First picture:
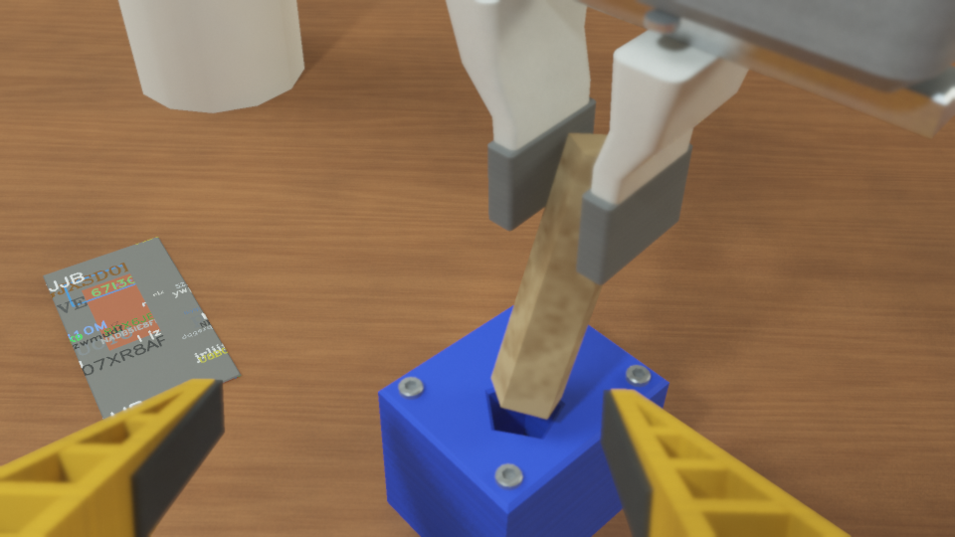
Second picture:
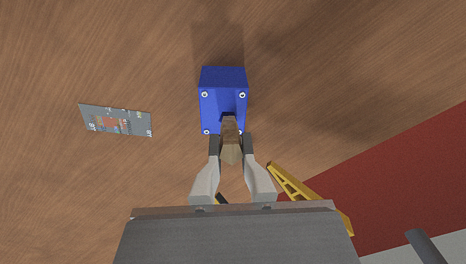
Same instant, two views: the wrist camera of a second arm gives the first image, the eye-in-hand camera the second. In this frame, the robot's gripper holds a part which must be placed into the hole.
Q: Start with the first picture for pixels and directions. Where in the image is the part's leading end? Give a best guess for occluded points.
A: x=525, y=394
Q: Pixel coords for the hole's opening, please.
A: x=523, y=407
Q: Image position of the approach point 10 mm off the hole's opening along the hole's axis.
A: x=525, y=378
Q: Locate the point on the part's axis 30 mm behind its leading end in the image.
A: x=565, y=279
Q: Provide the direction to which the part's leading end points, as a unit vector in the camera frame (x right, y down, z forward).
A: [-0.24, 0.85, 0.46]
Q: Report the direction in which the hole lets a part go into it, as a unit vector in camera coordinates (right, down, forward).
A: [-0.02, 0.75, 0.66]
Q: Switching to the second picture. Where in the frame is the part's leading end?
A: x=229, y=123
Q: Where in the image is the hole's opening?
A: x=227, y=118
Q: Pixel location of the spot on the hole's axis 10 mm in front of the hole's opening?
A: x=228, y=125
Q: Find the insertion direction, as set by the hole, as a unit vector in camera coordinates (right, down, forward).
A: [-0.04, -0.65, 0.76]
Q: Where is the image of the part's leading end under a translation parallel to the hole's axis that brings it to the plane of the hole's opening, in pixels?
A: x=229, y=119
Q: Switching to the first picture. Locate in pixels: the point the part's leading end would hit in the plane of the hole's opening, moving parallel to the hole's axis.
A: x=524, y=411
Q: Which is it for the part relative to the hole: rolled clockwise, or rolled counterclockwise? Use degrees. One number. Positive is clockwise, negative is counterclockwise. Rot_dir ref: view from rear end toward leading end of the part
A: -4
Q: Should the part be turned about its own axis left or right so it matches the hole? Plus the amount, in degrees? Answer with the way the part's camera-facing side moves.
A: left, 4 degrees
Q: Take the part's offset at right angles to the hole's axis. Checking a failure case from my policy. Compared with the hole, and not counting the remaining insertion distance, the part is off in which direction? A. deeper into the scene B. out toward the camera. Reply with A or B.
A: B
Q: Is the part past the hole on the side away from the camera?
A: No
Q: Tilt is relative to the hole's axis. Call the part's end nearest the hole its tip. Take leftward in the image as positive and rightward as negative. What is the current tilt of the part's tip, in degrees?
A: 11°
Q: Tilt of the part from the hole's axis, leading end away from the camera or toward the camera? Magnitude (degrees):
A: toward, 14 degrees
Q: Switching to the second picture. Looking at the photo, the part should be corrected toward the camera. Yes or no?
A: Yes
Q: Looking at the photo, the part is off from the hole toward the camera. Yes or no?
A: No
